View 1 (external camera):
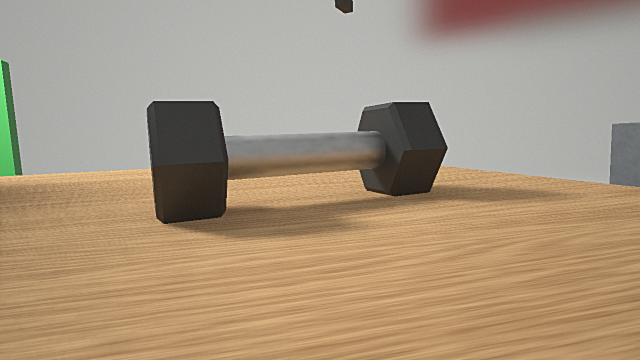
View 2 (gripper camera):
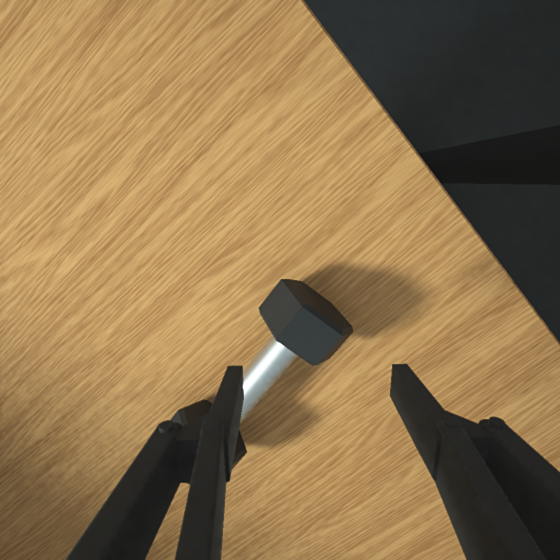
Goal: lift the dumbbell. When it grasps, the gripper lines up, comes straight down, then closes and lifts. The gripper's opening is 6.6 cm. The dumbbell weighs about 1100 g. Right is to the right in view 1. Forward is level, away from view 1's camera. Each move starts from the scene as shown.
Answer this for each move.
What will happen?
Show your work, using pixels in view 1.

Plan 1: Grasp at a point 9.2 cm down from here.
Open fingertips: [352, 140] and [447, 137]
Their height above the table: 3.5 cm
Way in: clear.
The fingers overlap it by 2.2 cm from their tips.
They meet a corner or a slope.
That's too steep for friction to hold.
Answer: It slips out of the fingers as they lift.

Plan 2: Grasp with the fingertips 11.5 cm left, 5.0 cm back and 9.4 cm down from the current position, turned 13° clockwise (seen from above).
Open fingertips: [178, 151] and [246, 150]
Their height above the table: 3.3 cm
Way in: clear.
The fingers overlap it by 2.5 cm from their tips.
They meet a corner or a slope.
That's too steep for friction to hold.
Answer: It slips out of the fingers as they lift.
